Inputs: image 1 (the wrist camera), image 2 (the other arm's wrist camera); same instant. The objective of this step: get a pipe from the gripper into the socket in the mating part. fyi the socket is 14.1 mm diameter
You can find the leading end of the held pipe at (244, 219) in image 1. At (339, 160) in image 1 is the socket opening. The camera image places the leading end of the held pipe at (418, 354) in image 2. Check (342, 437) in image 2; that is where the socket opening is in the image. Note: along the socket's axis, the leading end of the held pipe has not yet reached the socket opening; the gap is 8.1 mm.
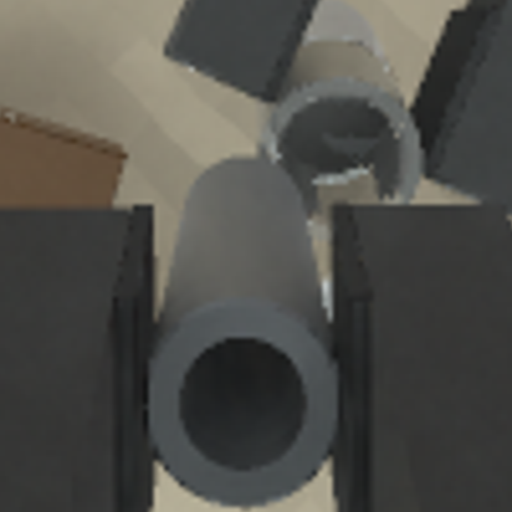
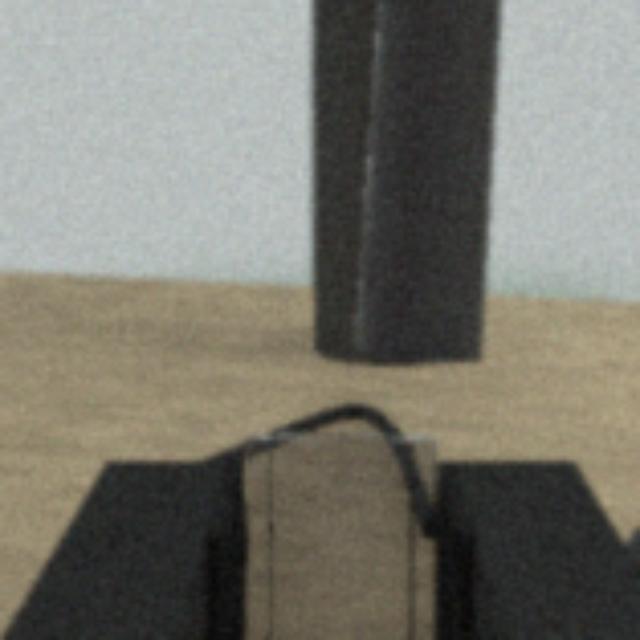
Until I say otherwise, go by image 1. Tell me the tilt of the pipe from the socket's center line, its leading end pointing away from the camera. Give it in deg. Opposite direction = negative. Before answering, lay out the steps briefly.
If it were straight, the pipe would be seen about 17° from end-on
It's seen about 9° from end-on
Its rear end leans 17 - 9 = 8° towards the camera, so its leading end points away from the camera
Answer: 8

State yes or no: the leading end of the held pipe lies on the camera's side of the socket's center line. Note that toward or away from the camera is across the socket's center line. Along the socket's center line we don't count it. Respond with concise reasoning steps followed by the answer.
Image 1: leading end at (244, 219), socket at (339, 160)
Image 2: leading end at (418, 354), socket at (342, 437)
Let g be the gap along the axis, d the offset away from image 1's camera, and s the offset to the right in image 1
s ≈ -11.4 mm
In image 1 it looks 3.8 mm out along the axis: 0.26 g + 0.96 d + 0.1 s = 3.8
In image 2 it looks 8.6 mm out along the axis: 1.0 g + 0.04 d - 0.03 s = 8.6
Solving: g = 8.1 mm, d = 2.9 mm
Answer: No
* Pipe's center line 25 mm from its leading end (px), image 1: (243, 263)
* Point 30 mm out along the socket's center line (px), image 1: (358, 242)
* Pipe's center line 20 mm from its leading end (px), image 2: (430, 167)
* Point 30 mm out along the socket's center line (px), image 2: (344, 138)
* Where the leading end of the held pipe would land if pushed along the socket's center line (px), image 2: (419, 433)
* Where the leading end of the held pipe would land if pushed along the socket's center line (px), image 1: (243, 197)
